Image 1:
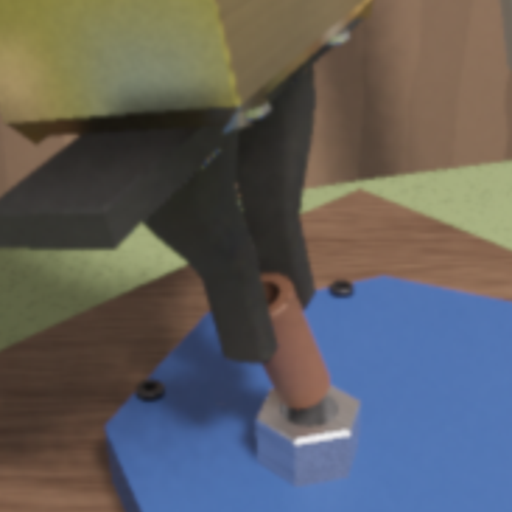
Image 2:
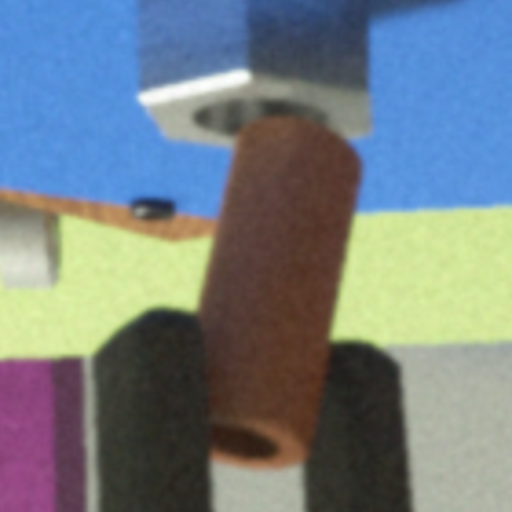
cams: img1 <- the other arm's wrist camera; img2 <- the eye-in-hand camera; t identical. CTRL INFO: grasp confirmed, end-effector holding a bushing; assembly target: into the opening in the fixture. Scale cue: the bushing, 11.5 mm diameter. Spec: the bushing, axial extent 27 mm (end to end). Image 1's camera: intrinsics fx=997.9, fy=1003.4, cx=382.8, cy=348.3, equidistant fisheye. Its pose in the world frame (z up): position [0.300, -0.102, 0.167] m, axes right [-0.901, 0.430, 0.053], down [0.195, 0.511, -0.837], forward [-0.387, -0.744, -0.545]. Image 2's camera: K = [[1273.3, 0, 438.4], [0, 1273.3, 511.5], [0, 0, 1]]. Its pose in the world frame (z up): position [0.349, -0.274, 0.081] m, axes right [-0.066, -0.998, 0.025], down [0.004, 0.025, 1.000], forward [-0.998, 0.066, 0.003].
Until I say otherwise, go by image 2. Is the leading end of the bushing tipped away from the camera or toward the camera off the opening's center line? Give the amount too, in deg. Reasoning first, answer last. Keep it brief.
If it were straight, the bushing would be seen about 75° from end-on
It's seen about 56° from end-on
Its tail end leans 75 - 56 = 19° toward the camera, so its leading end points away from the camera
Answer: Away, 19 deg
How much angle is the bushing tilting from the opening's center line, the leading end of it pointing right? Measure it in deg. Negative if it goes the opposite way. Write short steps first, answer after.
Leading end at [299, 159]
20 mm back along its center line: [255, 361]
If it were straight, that would be at [305, 388]
The difference has a component of 48.3 px left
At about 11.9 px/mm, that's 48.3 / 11.9 = 4.1 mm
Its tail end leans asin(4.1 / 20) = 12° that way, so its leading end points right
Answer: +12
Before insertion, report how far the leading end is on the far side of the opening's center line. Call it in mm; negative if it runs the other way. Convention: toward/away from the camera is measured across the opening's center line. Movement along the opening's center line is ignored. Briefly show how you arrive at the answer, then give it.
Image 2: leading end at [299, 159], opening at [262, 119]
Image 1: leading end at [303, 385], opening at [309, 408]
Let g be the gap along the axis, d the offset away from image 2's camera, and s the offset to the right in image 2
s ≈ 3.2 mm
In image 2 it looks 3.2 mm out along the axis: 0.96 g + 0.29 d = 3.2
In image 1 it looks -1.2 mm across the axis (right is positive): 0.98 d - 0.21 s = -1.2
Solving: g = 3.5 mm, d = -0.5 mm
Answer: -0.5
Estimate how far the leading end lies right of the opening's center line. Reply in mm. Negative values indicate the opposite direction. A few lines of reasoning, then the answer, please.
Leading end at [299, 159], opening at [262, 119]
Gap along the axis ≈ 3.6 mm
Pushed straight in, it lands at [298, 118]
Its miss has a component of 36.4 px right
Scale that way ≈ 11.53 px/mm
Offset = 36.4 / 11.53 = 3.2 mm
Answer: +3.2
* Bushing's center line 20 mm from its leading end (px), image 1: [274, 321]
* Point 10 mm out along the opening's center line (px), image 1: [309, 367]
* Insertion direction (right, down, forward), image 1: [-0.05, 0.84, 0.54]
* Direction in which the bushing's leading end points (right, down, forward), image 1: [0.22, 0.63, 0.75]
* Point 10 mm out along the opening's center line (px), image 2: [264, 234]
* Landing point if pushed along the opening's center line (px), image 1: [303, 399]
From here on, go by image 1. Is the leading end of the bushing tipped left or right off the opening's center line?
Right
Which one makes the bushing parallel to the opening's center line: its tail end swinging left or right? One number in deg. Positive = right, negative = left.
+16
